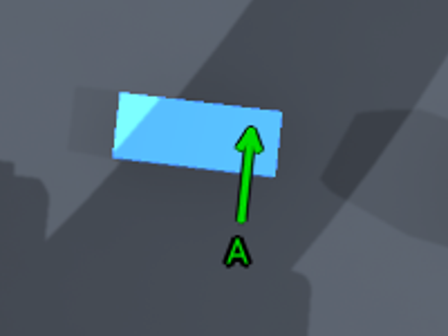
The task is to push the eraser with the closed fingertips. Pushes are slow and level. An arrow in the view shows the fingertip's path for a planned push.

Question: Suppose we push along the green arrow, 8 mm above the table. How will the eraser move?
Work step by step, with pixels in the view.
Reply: The push goes from [241, 219] to [251, 130].
In the view, it goes mostly up.
The center of mass is at [196, 135].
The push's line passes right of the center of mass.
Pushing up, right of the center of mass, turns it counterclockwise.
Answer: It slides, and turns counterclockwise by about 30° (seen from above).
